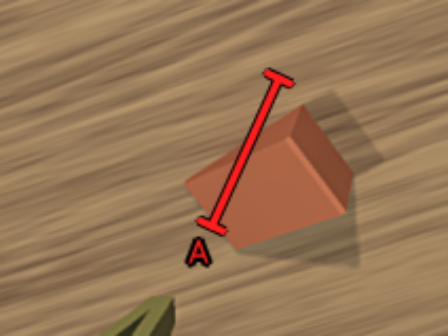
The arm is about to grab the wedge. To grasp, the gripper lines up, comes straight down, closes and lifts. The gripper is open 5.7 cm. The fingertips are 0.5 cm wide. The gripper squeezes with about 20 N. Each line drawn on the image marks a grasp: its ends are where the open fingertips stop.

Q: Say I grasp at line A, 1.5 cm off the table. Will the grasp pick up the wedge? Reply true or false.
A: false
